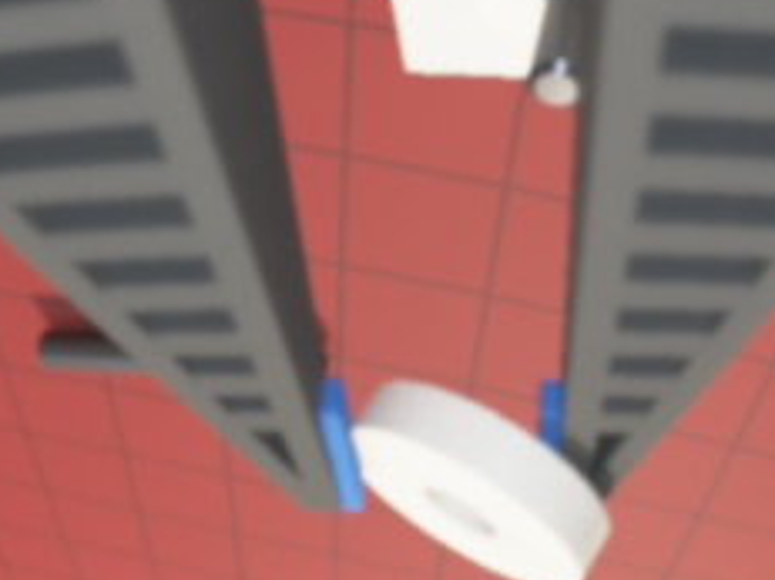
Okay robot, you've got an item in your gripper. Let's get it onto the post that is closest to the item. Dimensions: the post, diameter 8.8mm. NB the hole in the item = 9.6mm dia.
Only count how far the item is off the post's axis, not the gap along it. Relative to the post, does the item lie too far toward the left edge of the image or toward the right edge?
It lies too far toward the right edge.
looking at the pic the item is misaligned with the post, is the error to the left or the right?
to the right
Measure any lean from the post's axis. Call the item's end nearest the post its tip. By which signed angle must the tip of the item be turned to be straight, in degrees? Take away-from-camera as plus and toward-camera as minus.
+10°
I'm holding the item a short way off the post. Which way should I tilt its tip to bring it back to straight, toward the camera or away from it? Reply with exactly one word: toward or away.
away
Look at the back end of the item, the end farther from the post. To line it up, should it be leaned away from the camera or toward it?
Toward it
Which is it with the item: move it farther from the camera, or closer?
Move it farther from the camera, 3.0 mm.
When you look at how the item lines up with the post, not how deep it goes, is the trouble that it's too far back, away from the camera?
No
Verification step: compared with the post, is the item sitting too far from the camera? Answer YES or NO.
NO
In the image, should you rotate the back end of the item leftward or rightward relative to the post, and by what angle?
Rightward, 20°
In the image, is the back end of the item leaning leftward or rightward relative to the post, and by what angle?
Leftward, 20°
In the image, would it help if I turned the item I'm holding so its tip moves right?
No
